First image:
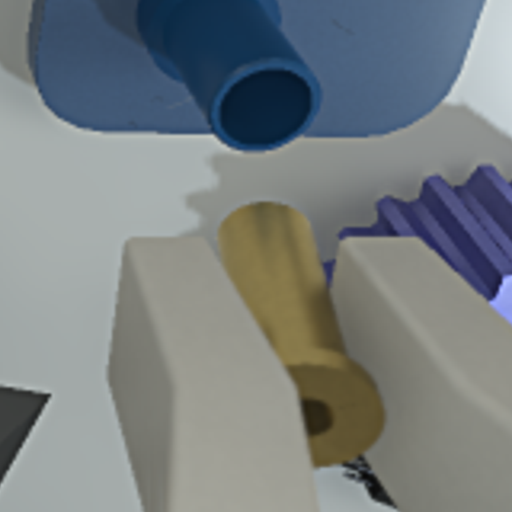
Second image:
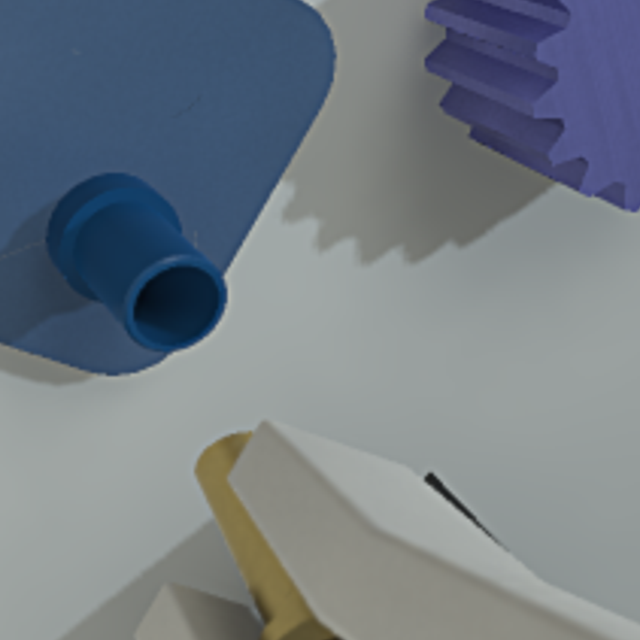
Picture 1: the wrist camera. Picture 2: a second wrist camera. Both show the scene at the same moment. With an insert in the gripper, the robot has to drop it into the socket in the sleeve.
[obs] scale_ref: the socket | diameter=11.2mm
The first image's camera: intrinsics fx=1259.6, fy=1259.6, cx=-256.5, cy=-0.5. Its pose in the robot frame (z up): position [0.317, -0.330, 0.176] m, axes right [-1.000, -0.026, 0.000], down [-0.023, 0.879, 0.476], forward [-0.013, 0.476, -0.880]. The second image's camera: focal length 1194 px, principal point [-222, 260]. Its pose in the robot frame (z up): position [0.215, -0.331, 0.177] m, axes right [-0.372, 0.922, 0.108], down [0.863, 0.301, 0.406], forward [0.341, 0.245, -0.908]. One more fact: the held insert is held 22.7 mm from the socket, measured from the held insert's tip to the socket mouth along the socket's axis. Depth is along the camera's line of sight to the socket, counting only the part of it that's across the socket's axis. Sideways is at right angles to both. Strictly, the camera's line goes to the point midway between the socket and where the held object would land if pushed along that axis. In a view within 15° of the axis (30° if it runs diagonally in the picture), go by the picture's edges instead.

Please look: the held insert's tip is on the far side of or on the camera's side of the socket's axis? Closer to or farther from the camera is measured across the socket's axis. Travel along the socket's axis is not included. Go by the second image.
far side
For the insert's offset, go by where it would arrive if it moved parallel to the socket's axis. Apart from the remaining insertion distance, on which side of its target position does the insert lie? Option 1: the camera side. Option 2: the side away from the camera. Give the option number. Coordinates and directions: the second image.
2
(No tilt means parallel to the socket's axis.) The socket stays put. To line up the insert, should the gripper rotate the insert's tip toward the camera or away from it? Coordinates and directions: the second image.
Rotate the tip 6.6° away from the camera.
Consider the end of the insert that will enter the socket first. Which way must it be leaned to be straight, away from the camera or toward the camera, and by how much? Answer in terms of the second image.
Away from the camera, 6.6°
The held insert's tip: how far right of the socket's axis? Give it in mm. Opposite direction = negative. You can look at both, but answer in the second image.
-7
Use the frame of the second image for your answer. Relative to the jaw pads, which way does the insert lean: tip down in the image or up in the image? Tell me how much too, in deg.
11.7° up
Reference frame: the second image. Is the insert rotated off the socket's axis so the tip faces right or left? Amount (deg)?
9.8° right
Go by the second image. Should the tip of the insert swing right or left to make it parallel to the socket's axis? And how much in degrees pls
9.8° left
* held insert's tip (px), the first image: [264, 238]
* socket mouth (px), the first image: [265, 108]
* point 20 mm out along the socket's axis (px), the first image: [333, 211]
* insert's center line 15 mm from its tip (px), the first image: [288, 339]
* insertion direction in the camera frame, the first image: [0.00, -0.48, 0.88]
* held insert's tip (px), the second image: [238, 463]
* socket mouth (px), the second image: [176, 306]
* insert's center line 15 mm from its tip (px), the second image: [293, 570]
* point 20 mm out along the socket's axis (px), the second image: [251, 386]
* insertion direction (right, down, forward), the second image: [-0.11, -0.41, 0.91]
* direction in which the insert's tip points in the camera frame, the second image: [-0.06, -0.58, 0.81]
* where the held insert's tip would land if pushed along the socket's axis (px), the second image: [156, 363]
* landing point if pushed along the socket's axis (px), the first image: [196, 117]
